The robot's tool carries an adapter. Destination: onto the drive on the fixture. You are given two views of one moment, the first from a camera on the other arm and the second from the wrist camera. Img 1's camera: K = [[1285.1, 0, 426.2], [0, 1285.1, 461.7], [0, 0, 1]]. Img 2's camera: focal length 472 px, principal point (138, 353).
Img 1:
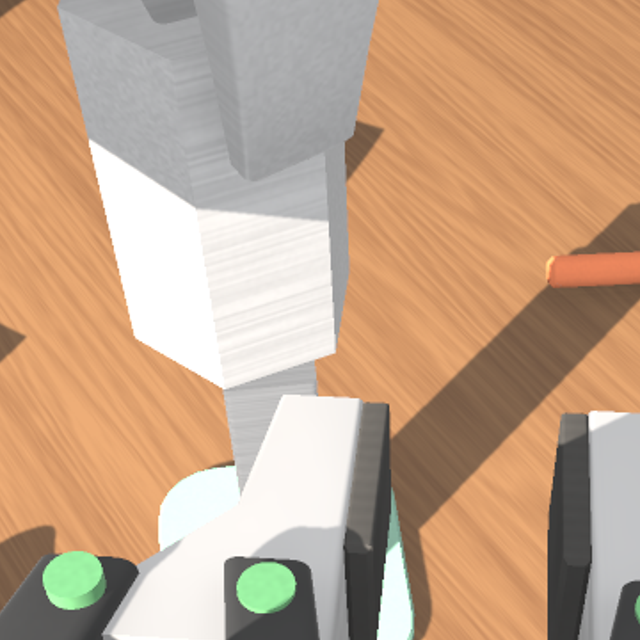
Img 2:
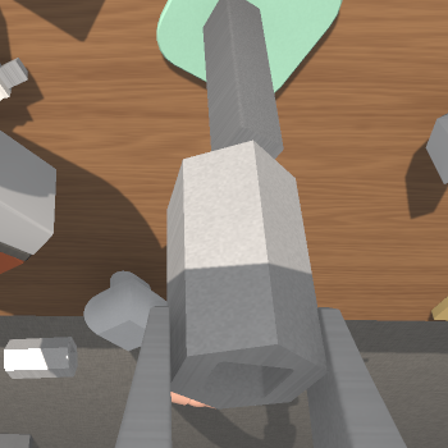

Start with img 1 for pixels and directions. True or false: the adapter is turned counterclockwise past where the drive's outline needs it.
True
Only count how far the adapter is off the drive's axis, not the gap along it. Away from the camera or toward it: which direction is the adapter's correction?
Away from the camera.
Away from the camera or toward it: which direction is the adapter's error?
Toward the camera.
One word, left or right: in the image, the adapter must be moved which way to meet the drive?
right
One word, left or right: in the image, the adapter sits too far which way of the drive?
left
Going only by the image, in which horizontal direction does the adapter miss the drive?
Leftward
